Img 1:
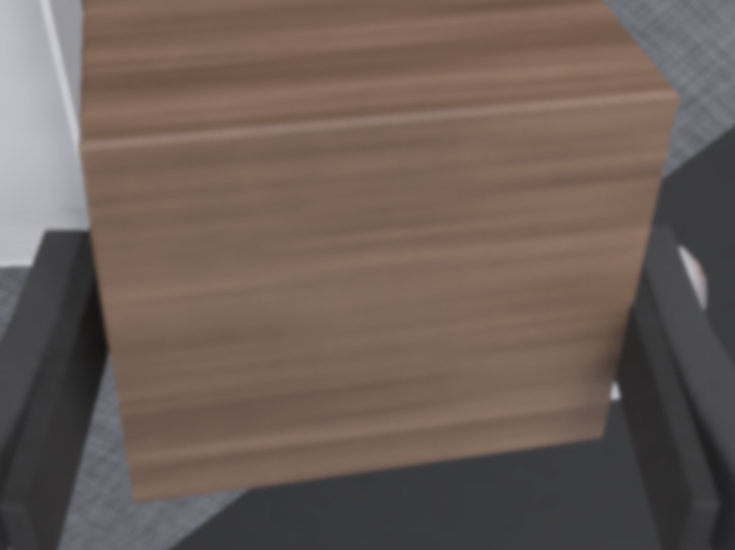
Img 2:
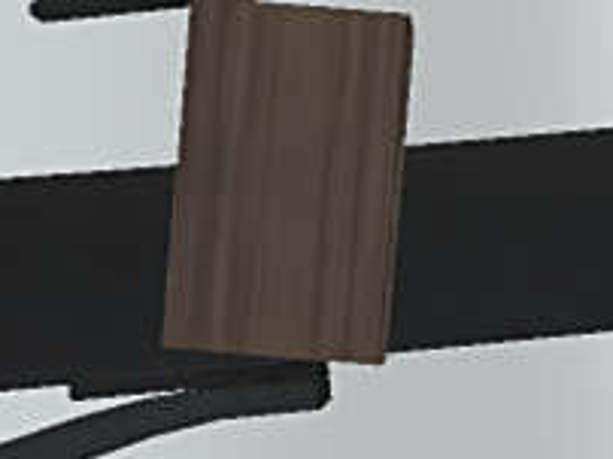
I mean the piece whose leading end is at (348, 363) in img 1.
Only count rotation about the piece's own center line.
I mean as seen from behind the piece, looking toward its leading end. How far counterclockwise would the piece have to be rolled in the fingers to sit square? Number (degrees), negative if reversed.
-10.6
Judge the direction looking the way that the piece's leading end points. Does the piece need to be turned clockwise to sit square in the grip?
Yes
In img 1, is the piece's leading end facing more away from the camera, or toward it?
Away
